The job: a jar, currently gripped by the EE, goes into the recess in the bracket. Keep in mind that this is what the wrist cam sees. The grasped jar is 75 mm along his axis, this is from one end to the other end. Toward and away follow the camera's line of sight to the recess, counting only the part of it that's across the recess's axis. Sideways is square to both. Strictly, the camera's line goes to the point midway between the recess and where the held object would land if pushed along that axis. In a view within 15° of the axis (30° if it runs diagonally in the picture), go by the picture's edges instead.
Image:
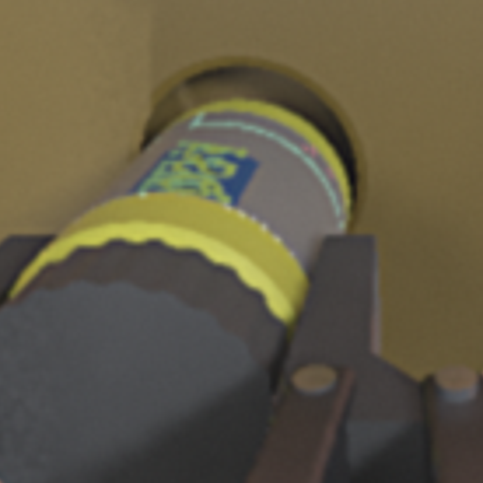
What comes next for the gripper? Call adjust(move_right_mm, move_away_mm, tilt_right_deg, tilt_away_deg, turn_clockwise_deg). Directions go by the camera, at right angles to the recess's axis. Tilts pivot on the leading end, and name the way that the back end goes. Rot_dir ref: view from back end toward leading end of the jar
adjust(-2.2, -3.4, 0, 1, 0)
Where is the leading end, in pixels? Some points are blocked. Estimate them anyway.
(248, 196)
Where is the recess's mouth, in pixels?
(248, 174)
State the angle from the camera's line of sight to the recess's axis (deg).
24
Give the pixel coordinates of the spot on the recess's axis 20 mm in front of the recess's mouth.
(224, 214)
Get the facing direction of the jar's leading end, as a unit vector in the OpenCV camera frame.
[-0.01, -0.40, 0.92]
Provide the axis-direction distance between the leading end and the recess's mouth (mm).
1
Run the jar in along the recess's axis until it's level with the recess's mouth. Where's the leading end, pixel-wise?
(250, 193)
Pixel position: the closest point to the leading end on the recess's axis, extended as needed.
(246, 177)
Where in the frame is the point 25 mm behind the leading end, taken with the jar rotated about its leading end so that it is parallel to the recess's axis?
(218, 250)
